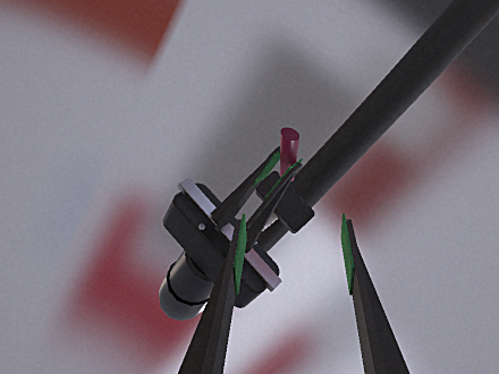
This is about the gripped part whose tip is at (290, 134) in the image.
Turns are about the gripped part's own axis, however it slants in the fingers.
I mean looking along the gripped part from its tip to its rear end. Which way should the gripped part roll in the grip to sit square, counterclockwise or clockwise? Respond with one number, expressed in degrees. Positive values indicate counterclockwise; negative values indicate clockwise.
-22
